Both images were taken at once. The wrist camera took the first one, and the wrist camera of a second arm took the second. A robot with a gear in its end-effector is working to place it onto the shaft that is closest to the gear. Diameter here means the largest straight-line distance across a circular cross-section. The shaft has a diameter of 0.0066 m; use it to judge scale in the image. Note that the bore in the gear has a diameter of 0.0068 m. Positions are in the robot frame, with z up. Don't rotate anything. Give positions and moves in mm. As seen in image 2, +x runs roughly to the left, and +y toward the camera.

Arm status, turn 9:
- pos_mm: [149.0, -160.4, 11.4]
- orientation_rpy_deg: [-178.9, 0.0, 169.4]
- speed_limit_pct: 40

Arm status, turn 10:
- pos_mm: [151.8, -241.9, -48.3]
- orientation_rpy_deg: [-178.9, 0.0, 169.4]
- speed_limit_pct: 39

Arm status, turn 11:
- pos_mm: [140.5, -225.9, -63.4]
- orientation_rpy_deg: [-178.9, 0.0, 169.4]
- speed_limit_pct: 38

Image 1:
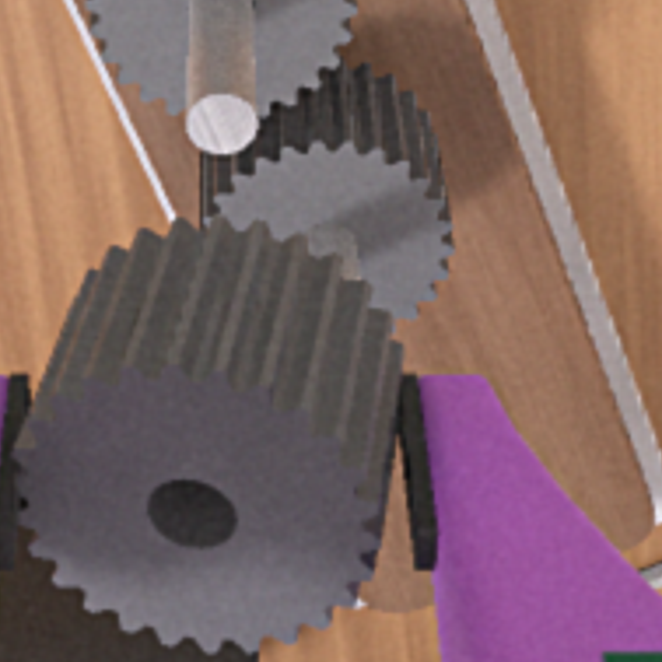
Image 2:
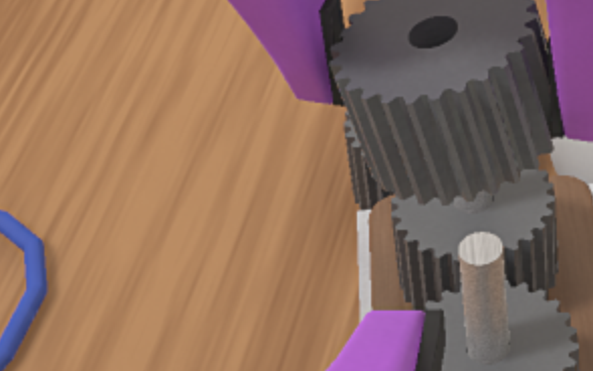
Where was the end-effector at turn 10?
[151.8, -241.9, -48.3]
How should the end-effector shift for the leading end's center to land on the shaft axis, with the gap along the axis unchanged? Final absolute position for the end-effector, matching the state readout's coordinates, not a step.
[140.7, -230.5, -63.4]
